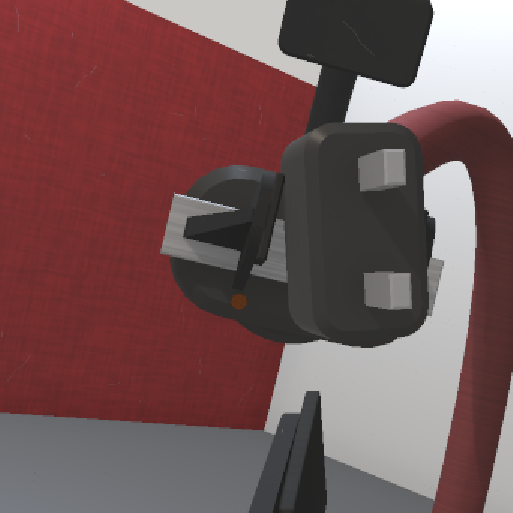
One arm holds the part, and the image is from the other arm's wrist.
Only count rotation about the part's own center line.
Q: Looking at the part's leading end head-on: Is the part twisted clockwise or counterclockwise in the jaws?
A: Counterclockwise

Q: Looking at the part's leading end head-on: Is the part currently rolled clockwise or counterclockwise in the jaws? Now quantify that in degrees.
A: 16° counterclockwise
